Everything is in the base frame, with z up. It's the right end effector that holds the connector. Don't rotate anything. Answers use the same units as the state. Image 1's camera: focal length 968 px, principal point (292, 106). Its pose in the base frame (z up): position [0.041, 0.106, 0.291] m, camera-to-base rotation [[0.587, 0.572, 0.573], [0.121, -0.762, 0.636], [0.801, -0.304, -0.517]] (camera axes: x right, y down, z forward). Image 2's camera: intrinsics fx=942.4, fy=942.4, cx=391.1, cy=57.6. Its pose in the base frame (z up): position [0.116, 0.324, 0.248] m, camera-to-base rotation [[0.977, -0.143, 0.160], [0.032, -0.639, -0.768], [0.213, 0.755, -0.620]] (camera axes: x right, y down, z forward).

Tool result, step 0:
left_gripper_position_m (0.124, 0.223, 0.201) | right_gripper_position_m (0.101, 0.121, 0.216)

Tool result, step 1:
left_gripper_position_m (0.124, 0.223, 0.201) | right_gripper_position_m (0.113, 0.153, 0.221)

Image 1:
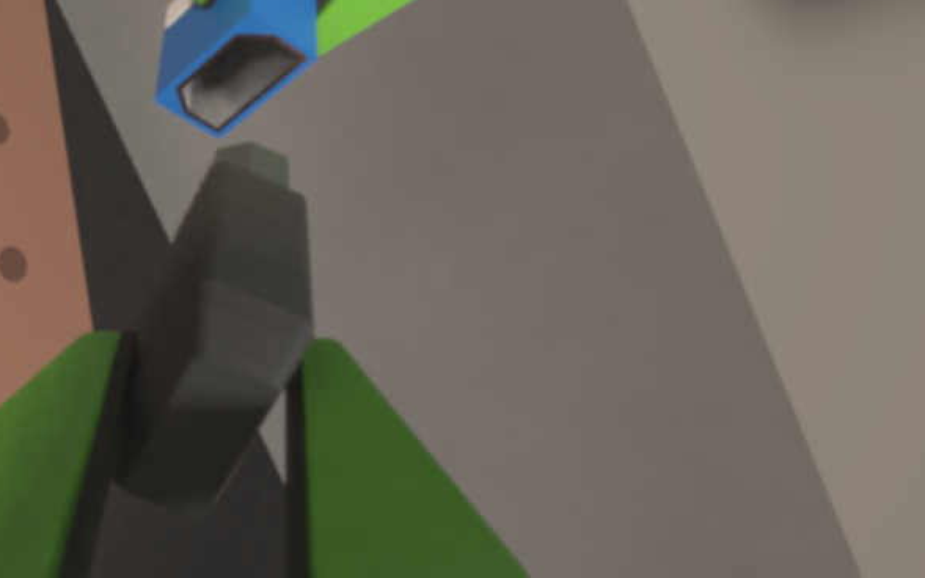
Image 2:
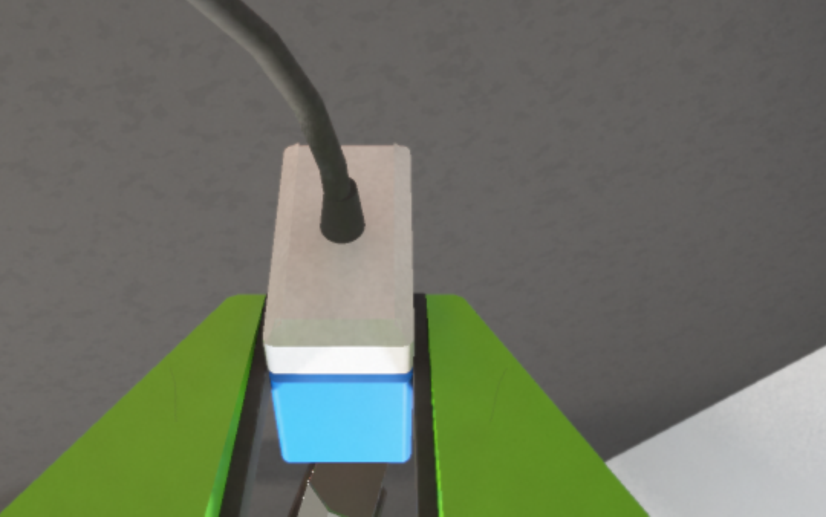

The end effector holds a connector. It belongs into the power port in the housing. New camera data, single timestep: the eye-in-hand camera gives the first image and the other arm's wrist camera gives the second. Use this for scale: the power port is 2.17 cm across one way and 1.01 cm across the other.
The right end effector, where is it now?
(0.113, 0.153, 0.221)
